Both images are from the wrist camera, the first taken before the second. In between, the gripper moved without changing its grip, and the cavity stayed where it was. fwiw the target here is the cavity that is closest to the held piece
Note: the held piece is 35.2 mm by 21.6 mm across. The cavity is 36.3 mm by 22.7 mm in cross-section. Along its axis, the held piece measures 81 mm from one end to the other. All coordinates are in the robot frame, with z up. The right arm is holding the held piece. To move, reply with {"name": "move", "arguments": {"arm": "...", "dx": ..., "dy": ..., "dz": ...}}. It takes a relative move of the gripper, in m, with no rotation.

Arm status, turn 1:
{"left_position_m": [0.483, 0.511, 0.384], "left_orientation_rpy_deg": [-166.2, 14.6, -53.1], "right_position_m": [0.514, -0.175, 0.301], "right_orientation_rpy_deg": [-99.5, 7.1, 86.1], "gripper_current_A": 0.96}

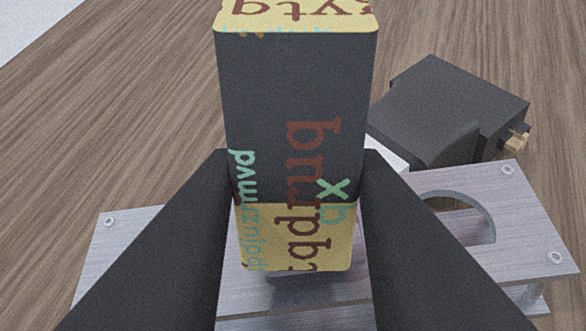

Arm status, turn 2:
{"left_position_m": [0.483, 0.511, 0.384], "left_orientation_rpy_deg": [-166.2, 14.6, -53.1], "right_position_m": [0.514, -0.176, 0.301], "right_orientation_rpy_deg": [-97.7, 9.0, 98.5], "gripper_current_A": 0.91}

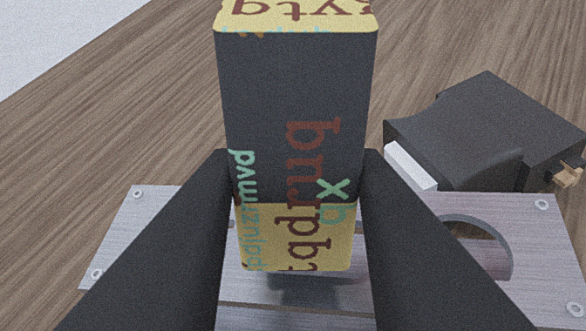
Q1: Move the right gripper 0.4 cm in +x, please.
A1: {"name": "move", "arguments": {"arm": "right", "dx": 0.004, "dy": 0.000, "dz": 0.000}}

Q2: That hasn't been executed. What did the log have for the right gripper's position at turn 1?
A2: [0.514, -0.175, 0.301]

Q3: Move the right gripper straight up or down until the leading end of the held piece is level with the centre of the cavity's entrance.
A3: {"name": "move", "arguments": {"arm": "right", "dx": 0.000, "dy": 0.000, "dz": -0.010}}
